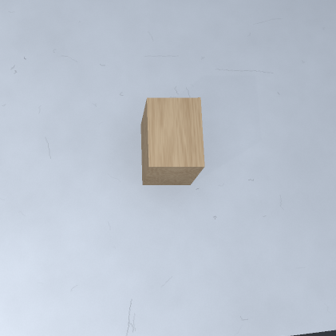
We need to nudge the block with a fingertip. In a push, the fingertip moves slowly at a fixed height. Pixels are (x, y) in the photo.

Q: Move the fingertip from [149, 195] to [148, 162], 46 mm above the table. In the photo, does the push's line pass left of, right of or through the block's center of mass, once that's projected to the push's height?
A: Left of it

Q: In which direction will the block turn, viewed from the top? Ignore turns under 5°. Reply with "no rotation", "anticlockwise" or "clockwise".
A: clockwise
